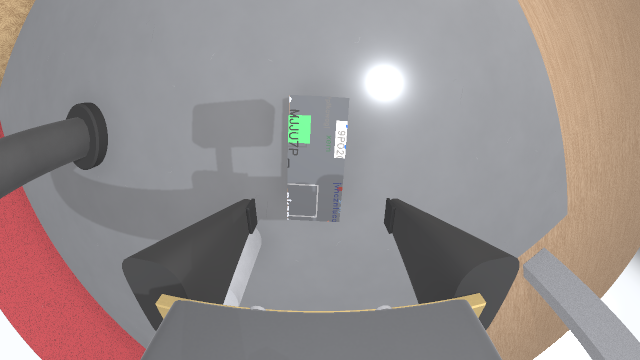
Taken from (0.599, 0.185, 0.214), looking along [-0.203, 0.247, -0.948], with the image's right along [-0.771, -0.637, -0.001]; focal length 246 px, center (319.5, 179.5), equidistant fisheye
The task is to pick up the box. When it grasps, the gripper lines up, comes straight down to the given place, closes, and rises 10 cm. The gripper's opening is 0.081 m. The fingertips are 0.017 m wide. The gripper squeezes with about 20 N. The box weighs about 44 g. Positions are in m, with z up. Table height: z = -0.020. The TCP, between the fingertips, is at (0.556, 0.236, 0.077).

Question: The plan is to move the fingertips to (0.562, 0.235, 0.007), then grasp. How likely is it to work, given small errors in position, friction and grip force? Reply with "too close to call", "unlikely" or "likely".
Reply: likely
